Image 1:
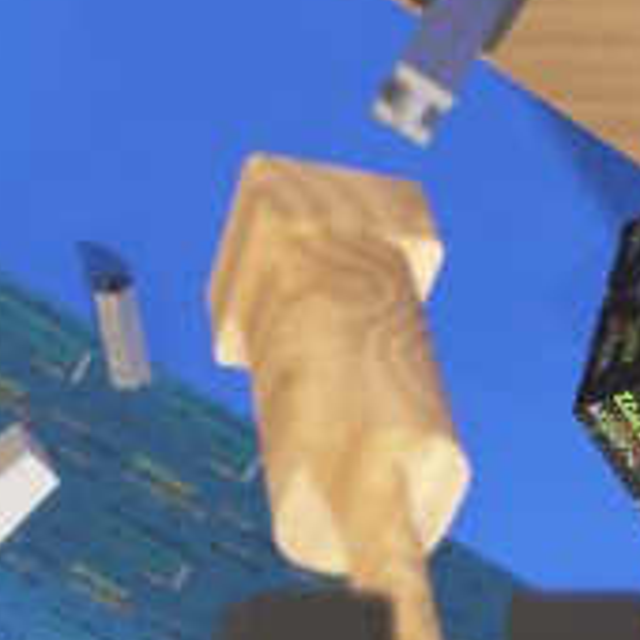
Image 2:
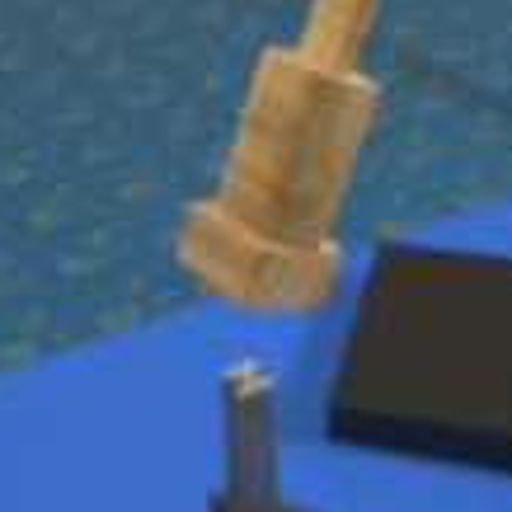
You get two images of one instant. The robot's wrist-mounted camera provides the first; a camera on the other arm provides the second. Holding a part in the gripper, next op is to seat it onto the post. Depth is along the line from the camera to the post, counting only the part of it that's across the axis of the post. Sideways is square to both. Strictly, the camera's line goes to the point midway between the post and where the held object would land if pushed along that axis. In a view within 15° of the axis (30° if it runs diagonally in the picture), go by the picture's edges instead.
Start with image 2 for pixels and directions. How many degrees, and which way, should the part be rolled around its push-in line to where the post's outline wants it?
10° clockwise.
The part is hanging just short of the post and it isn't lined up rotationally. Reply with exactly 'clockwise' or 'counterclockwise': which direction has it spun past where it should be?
counterclockwise
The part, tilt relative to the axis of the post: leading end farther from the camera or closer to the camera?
Closer
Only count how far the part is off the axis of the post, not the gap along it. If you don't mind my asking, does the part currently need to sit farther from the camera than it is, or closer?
farther
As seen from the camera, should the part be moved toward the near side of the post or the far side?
far
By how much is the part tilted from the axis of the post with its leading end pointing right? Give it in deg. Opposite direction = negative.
-19
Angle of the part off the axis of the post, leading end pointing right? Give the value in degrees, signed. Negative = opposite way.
-19
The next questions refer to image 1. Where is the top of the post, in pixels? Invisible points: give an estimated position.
(408, 109)
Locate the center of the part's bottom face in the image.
(313, 240)
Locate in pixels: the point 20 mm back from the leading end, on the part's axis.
(348, 398)
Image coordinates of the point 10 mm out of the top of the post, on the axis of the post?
(381, 158)
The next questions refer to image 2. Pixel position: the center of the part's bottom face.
(248, 283)
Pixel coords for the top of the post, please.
(247, 373)
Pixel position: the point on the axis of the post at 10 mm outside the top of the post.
(246, 323)
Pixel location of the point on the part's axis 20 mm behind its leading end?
(294, 149)
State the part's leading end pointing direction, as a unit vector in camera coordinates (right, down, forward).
[-0.29, 0.89, 0.34]
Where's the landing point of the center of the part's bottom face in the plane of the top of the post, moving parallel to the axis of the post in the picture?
(251, 392)
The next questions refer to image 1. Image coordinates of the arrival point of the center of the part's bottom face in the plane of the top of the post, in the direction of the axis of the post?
(375, 132)
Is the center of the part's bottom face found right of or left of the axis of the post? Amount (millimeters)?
1.7 mm left
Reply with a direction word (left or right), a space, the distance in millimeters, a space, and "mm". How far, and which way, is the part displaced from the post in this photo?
left 1.7 mm
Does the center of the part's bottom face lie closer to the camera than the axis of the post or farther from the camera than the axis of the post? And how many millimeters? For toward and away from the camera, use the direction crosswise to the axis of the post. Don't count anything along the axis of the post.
4.0 mm farther
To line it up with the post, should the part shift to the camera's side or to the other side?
the camera's side
